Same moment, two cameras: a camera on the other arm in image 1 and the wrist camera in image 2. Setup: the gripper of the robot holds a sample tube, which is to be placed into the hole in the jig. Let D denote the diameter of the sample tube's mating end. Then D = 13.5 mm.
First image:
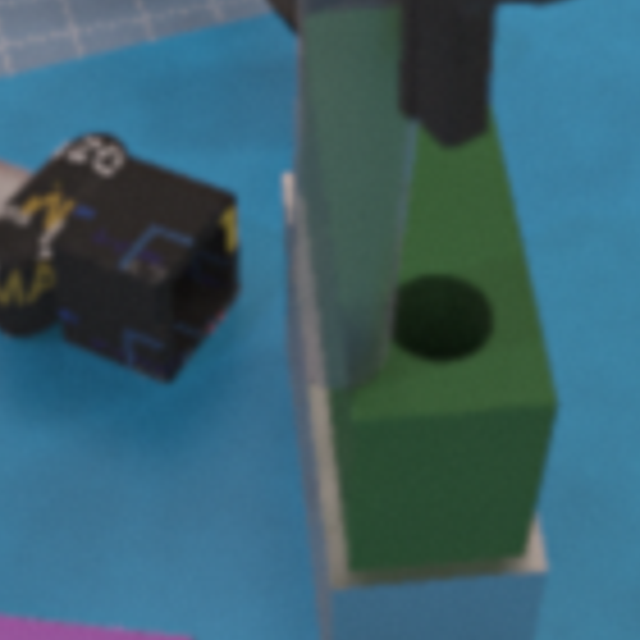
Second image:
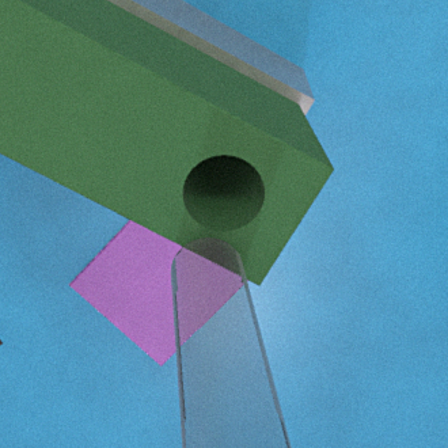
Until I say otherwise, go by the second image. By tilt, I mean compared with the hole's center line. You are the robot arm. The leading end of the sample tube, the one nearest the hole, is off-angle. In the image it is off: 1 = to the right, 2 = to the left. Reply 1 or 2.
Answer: 2
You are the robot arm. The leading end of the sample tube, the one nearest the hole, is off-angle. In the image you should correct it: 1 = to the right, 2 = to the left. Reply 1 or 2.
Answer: 1
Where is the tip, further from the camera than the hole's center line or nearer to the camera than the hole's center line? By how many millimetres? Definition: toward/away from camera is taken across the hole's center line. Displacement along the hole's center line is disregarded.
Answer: 14.4 mm further
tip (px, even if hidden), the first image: [336, 350]
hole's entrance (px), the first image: [439, 317]
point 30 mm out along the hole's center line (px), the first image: [454, 167]
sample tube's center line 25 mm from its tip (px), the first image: [346, 236]
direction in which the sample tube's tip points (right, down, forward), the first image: [0.00, 0.56, 0.83]
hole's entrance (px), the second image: [223, 193]
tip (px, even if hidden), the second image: [206, 268]
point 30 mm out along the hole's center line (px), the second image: [234, 284]
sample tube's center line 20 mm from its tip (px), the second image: [217, 335]
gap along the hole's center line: 0.5 mm
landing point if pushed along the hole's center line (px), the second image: [206, 266]
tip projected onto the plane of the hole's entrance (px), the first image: [336, 352]
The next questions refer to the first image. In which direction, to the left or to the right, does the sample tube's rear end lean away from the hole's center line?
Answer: right
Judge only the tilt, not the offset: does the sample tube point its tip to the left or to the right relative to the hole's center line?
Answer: left
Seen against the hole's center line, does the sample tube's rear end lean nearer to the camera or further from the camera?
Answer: nearer
